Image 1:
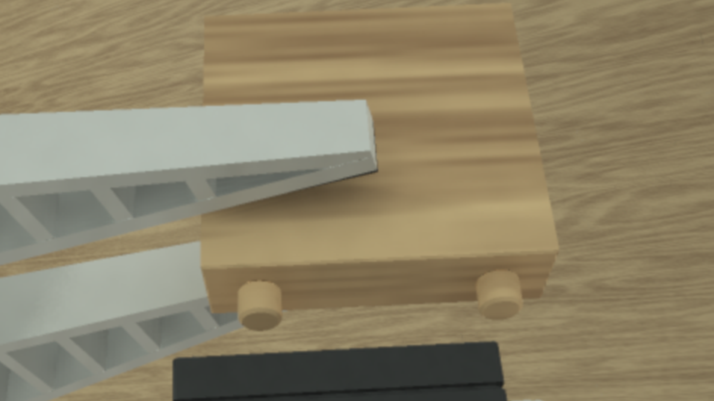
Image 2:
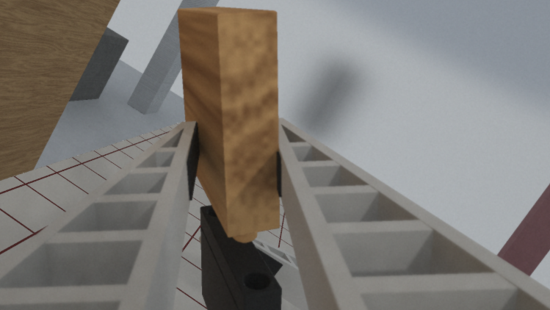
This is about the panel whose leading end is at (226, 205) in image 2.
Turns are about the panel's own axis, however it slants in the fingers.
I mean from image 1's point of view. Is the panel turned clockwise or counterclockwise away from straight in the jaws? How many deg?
15° clockwise
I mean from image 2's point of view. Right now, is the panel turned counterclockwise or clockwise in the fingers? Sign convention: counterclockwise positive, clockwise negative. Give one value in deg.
15
